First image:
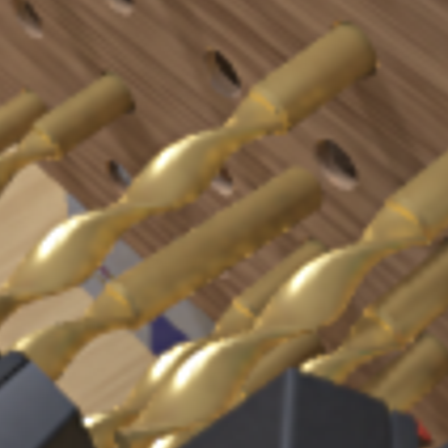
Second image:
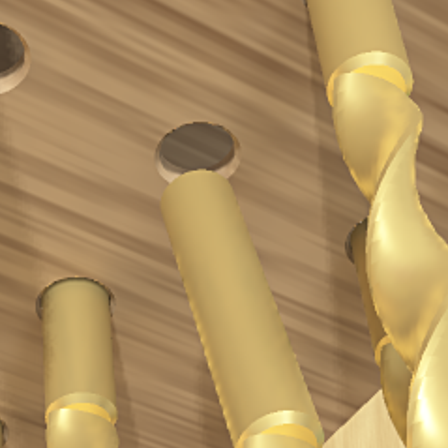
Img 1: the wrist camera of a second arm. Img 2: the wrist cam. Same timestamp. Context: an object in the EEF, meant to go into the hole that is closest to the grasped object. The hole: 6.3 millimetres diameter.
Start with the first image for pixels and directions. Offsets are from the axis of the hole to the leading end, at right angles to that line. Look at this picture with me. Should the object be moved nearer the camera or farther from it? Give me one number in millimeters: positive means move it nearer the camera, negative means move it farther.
+0.7 mm
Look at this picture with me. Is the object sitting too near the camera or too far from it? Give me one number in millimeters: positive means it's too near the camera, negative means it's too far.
-0.7 mm
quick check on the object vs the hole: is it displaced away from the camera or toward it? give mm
away from the camera, 0.7 mm
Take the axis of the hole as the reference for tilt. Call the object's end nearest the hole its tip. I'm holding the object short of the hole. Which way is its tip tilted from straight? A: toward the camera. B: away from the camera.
B
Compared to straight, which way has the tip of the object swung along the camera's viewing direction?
Away from the camera
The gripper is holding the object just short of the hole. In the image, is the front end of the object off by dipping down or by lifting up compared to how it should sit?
down
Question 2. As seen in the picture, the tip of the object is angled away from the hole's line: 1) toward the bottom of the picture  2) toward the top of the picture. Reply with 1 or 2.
1
